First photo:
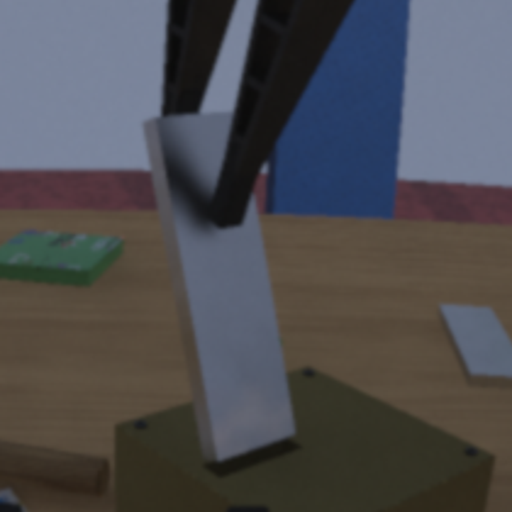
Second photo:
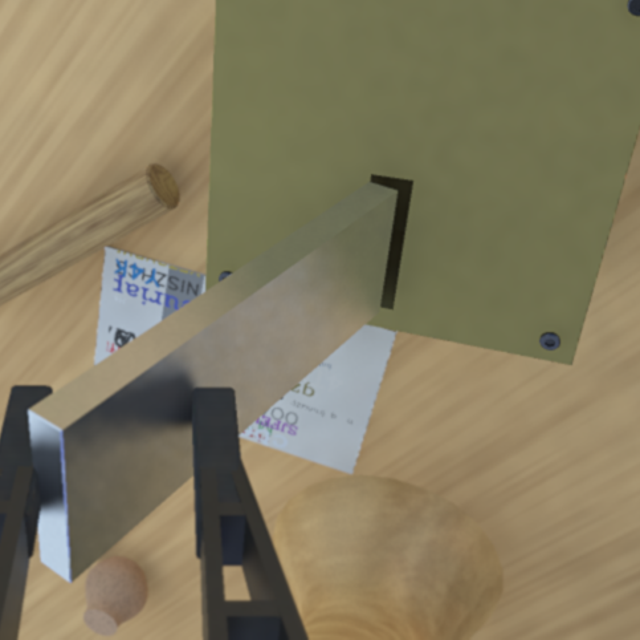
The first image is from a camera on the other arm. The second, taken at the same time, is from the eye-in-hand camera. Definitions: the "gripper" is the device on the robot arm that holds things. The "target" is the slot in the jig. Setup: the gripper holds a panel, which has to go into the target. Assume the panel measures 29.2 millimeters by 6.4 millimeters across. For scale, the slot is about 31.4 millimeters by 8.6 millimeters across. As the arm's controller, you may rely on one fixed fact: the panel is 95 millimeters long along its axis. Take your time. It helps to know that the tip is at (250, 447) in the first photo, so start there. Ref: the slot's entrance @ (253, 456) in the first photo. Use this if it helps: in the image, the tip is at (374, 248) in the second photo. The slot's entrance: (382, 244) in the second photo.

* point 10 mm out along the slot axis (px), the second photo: (375, 266)
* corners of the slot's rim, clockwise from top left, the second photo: (370, 173), (413, 180), (393, 309), (353, 302)
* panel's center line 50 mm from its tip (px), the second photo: (235, 356)
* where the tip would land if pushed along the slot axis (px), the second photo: (376, 243)
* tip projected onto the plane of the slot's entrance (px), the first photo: (250, 454)

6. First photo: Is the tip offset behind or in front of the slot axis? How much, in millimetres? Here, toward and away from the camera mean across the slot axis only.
behind, 1 mm

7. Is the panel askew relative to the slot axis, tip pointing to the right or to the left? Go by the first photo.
right

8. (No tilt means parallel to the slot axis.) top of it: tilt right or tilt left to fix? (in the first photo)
right

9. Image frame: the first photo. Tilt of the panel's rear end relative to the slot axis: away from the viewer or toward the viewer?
away
